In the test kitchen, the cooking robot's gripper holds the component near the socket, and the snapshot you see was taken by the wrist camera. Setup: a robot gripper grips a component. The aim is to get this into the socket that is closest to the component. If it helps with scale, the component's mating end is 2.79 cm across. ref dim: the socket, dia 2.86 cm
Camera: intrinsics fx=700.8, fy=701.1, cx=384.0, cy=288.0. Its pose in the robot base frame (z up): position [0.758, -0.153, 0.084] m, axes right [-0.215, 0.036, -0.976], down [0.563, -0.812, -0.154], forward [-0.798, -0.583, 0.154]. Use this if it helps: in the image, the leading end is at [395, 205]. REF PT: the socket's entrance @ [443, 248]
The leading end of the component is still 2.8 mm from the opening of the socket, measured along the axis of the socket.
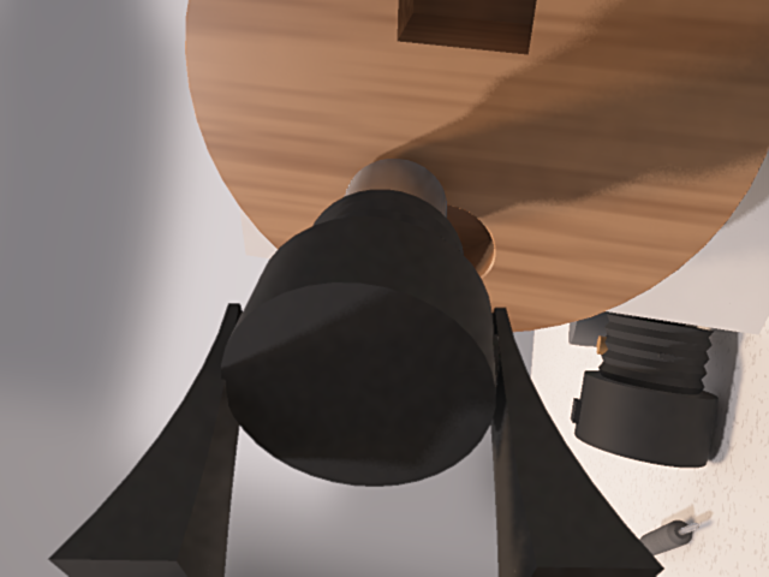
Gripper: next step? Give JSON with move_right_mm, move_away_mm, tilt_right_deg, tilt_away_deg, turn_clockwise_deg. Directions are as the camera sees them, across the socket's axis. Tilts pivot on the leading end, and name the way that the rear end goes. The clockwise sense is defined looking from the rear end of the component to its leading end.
{"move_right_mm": 16.2, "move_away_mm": 11.3, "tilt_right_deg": -5, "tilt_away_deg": 9, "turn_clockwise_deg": 0}
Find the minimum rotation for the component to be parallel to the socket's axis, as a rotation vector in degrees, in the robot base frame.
[-1, -6, -8]
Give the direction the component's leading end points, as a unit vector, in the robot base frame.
[-0.99, -0.06, 0.11]
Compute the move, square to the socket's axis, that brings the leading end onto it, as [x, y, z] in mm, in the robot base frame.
[-1.2, -14.3, -13.7]
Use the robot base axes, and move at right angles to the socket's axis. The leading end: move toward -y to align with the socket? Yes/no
yes
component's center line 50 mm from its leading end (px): [374, 306]
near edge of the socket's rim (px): [457, 209]
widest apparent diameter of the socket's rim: 100 px
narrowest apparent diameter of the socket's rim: 80 px
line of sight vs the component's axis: 26 degrees
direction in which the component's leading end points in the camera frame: [0.10, -0.53, 0.84]
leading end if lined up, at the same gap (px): [441, 254]
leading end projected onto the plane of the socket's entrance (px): [398, 199]
